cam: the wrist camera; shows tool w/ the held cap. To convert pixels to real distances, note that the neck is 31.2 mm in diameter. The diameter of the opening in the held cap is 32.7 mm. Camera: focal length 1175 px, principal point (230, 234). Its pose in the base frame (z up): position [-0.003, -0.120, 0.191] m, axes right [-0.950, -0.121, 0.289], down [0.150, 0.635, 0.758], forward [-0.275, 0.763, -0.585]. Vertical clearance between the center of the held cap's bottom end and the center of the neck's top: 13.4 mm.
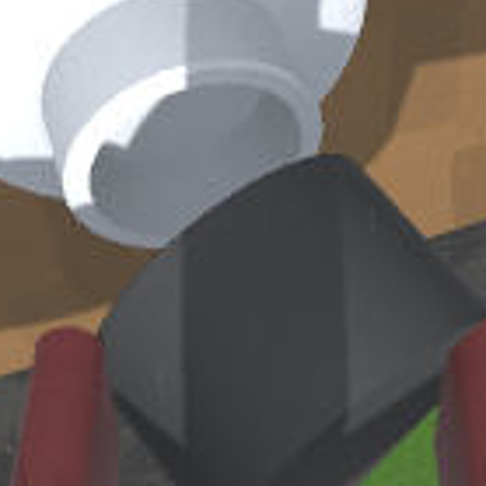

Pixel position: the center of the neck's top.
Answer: (197, 164)
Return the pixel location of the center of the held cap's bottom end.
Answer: (228, 272)
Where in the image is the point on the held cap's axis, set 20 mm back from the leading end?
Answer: (342, 411)
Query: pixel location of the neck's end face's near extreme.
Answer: (166, 80)
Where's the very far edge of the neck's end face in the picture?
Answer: (223, 235)
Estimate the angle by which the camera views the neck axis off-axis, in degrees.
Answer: 50 degrees
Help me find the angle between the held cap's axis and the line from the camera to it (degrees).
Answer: 71 degrees
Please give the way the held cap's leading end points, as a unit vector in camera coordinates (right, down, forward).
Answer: [-0.60, -0.72, 0.35]
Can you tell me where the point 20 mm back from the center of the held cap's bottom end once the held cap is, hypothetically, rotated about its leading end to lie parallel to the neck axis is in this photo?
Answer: (285, 426)
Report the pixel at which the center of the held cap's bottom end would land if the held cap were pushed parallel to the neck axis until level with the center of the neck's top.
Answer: (196, 184)
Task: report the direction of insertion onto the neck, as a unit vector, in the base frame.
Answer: [0.00, 0.00, -1.00]
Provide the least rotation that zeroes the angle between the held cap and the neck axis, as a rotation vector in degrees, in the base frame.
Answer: [7, 22, 0]
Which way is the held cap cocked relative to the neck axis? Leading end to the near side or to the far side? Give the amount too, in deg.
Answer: near side, 14 degrees
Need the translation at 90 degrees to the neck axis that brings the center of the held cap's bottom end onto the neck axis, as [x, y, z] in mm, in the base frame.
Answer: [0.2, -3.5, 0.0]
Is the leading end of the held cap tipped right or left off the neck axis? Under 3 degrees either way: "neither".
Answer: left
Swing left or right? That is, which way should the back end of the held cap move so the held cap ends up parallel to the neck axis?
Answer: left
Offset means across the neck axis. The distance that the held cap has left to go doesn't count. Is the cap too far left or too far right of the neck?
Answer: left
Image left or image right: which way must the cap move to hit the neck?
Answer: Image right
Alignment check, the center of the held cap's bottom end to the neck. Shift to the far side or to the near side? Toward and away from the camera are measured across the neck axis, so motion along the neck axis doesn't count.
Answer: near side
